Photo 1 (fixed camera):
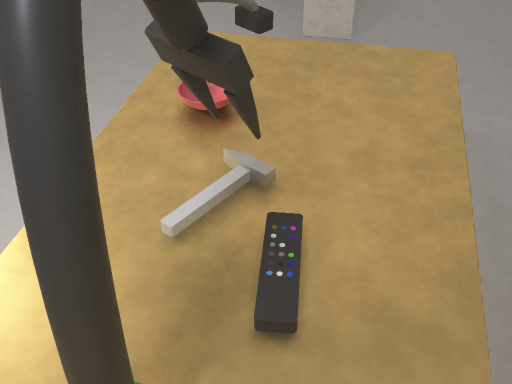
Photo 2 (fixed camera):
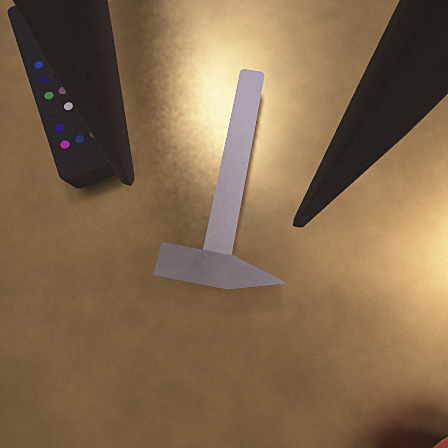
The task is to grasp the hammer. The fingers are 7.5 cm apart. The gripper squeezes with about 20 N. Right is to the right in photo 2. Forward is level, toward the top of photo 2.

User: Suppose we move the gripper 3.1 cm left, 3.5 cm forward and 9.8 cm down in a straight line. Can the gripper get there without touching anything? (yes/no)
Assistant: no
